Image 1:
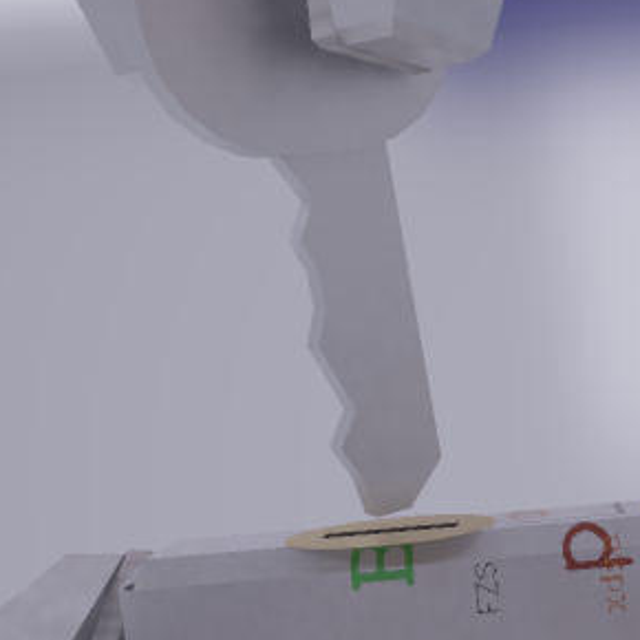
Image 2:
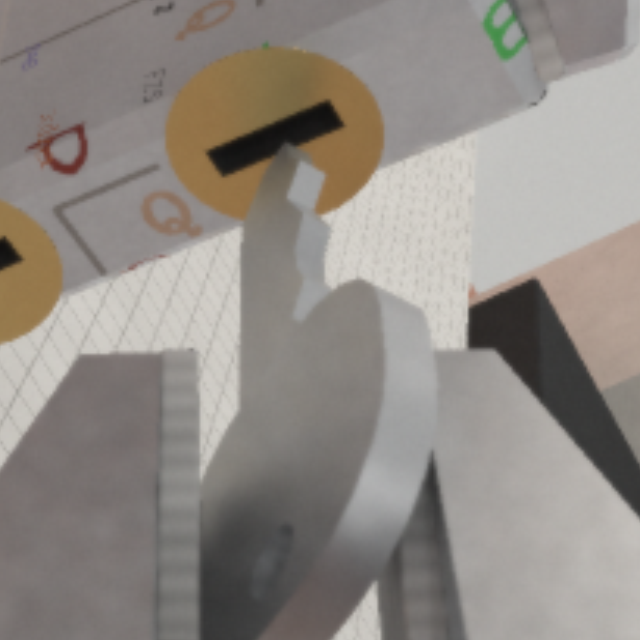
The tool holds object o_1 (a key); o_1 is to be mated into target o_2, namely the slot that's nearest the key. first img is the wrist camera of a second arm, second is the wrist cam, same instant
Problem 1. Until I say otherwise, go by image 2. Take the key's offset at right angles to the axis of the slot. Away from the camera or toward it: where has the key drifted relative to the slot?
Away from it
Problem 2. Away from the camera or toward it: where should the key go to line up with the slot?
Toward it
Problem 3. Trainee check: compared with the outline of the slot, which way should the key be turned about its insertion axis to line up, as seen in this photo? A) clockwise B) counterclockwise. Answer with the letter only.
A
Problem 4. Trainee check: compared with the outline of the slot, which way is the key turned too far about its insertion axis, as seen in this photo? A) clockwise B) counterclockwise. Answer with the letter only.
B
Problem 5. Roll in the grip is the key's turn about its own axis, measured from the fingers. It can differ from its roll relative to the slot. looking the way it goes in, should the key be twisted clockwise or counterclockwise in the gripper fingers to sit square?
counterclockwise
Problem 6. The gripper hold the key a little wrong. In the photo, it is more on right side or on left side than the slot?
Right side
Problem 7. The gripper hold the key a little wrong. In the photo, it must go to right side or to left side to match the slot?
Left side
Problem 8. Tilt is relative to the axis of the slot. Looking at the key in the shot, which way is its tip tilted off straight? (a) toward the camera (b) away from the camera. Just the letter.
b
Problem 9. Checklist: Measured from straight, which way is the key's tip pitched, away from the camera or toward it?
The tip is pitched 9° away from the camera.
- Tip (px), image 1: [388, 510]
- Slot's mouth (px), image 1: [391, 530]
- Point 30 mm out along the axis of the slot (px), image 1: [349, 98]
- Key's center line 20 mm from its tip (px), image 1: [335, 230]
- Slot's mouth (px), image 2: [274, 138]
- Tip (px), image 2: [287, 163]
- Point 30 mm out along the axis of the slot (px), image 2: [277, 456]
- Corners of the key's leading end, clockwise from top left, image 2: [284, 141], [310, 154], [289, 184], [264, 171]
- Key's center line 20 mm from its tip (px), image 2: [291, 324]
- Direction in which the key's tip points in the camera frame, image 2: [-0.01, -0.51, 0.86]
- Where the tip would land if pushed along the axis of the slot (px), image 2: [287, 151]
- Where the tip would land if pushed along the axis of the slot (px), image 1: [390, 528]
